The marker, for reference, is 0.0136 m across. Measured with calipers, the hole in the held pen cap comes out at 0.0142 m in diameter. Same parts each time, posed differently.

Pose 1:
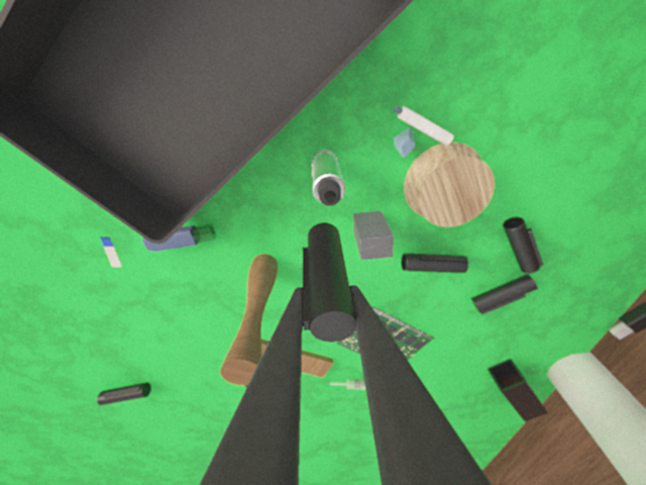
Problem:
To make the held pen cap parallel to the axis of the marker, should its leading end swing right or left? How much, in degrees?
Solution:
1° right
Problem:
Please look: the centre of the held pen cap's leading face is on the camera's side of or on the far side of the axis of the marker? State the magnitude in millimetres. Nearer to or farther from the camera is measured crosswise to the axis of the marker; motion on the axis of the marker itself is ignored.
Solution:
9.9 mm to the far side
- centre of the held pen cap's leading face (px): (323, 235)
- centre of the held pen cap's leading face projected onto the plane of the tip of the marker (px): (322, 217)

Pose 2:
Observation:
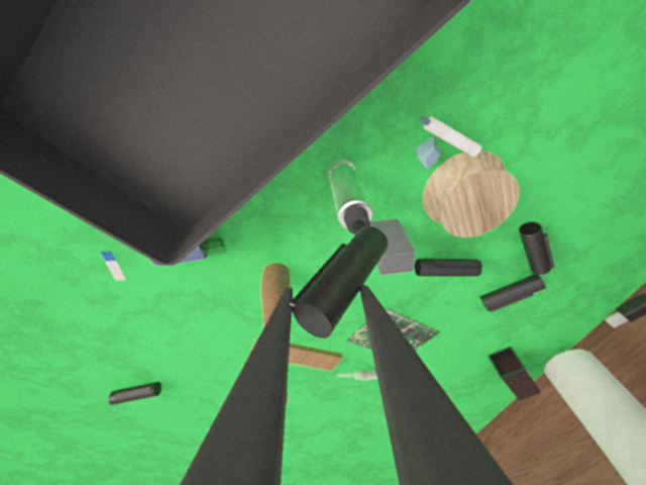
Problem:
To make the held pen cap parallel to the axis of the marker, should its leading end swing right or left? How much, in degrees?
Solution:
32° left
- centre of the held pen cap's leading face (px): (372, 240)
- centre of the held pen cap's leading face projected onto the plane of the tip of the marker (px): (368, 230)

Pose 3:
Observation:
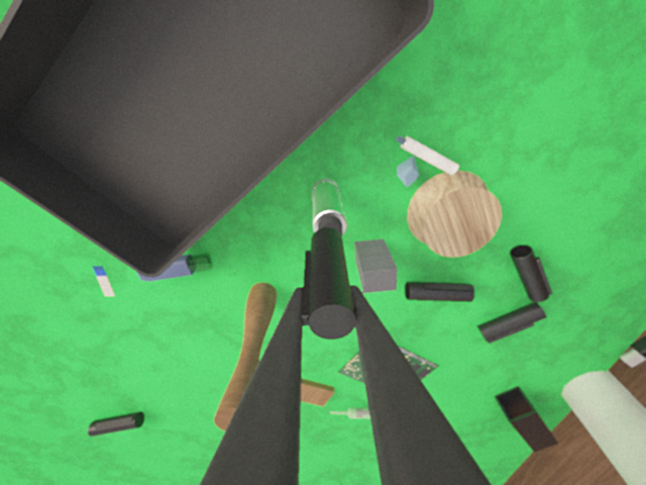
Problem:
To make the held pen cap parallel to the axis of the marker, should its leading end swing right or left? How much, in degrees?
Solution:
1° left
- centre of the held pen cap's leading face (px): (326, 241)
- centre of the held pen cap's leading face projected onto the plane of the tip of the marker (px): (326, 239)

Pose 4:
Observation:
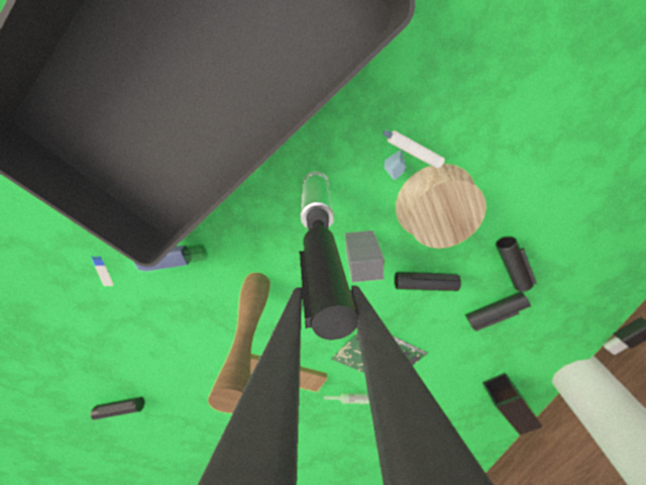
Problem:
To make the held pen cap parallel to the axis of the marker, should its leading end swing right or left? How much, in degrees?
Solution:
4° right
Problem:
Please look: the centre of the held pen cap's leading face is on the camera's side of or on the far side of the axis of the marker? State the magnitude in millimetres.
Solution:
0.1 mm to the camera's side
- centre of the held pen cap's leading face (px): (318, 240)
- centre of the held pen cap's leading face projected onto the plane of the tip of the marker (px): (318, 229)

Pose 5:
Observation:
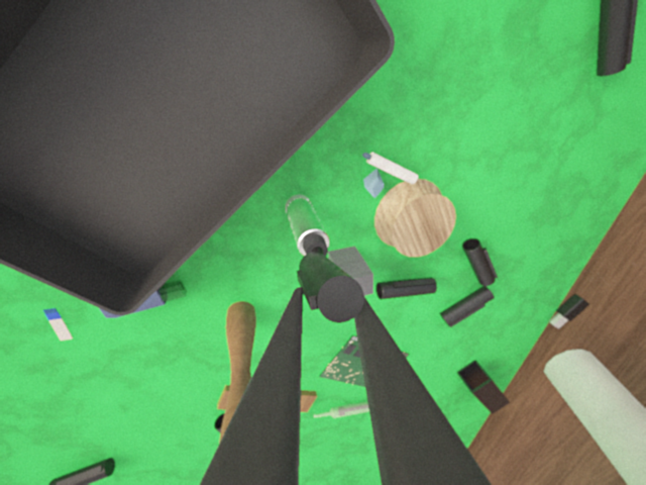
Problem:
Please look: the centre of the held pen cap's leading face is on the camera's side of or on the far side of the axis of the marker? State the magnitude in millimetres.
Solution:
0.0 mm
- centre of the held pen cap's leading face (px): (314, 267)
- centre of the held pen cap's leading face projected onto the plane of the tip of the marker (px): (311, 260)

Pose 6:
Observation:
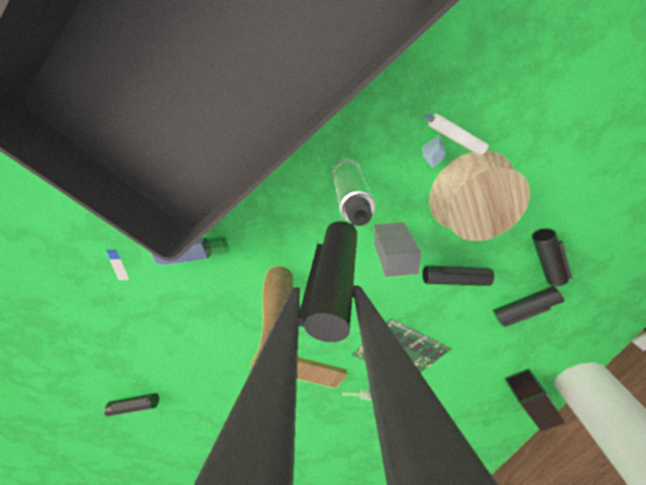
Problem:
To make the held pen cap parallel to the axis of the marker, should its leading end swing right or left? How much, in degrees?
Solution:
11° left
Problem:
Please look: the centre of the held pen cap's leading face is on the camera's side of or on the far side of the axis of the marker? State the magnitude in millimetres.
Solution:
2.9 mm to the far side
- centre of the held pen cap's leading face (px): (341, 233)
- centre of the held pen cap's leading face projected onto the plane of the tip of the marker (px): (341, 231)
